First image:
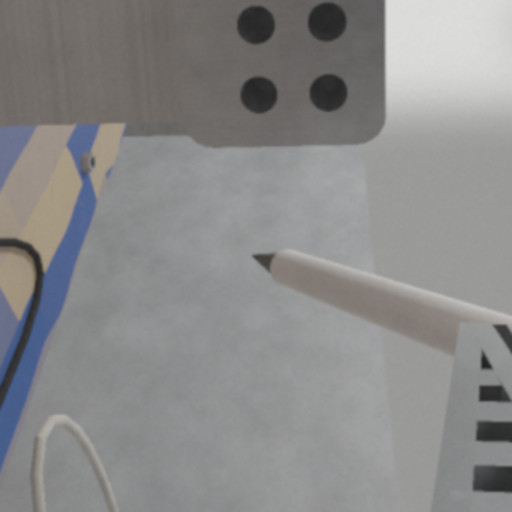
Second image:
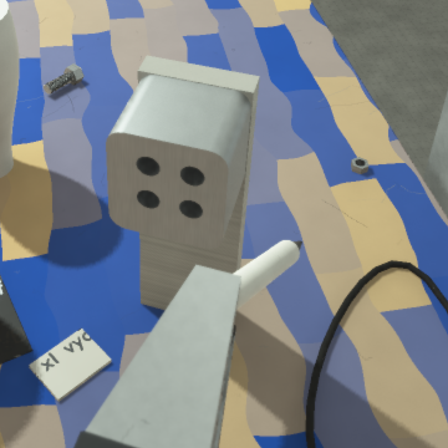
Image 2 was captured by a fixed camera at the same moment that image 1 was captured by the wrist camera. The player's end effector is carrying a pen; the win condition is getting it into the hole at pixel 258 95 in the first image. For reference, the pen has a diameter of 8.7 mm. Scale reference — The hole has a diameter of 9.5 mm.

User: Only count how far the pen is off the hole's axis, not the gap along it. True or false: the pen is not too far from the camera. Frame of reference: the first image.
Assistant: False
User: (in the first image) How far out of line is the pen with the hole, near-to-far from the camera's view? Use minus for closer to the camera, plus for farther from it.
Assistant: +42 mm
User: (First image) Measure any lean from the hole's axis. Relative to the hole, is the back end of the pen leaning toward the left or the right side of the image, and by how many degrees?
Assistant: Toward the right side, 25.3 degrees
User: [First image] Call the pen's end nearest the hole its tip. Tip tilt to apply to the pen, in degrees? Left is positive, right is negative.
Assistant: -25.3°
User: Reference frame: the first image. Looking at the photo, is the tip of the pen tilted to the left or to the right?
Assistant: To the left.
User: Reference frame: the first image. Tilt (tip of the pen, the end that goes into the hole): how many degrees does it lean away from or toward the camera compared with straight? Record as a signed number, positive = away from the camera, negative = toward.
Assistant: 22.9°
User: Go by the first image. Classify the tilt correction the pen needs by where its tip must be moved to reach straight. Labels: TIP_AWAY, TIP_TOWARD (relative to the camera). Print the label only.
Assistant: TIP_TOWARD
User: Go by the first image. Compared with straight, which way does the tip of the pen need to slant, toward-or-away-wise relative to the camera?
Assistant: Toward the camera
